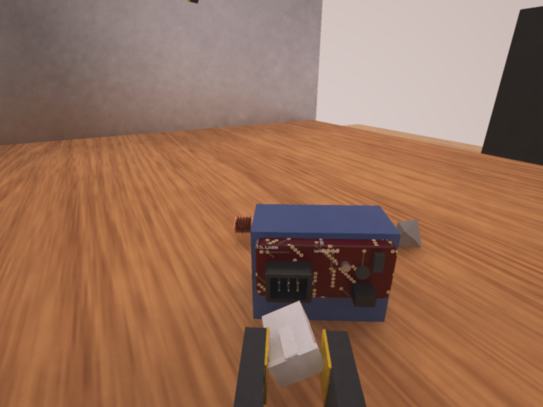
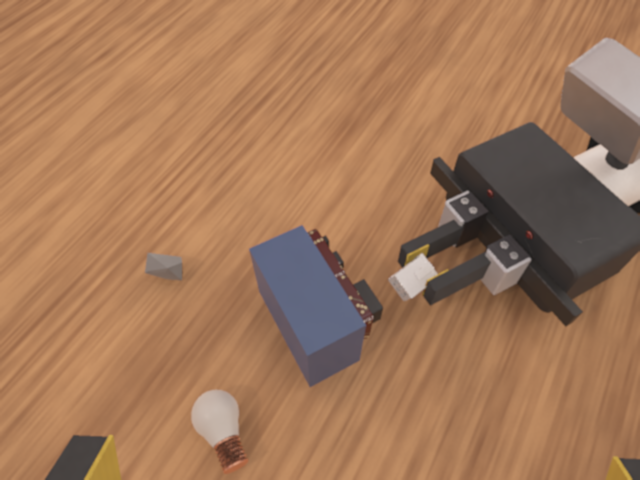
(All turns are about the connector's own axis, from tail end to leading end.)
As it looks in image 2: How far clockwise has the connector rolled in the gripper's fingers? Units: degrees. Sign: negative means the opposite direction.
23

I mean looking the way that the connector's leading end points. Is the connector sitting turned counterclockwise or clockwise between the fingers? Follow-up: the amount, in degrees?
counterclockwise, 23 degrees

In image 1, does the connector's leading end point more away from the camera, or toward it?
away

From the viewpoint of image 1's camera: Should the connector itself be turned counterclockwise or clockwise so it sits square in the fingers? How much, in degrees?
clockwise, 23 degrees
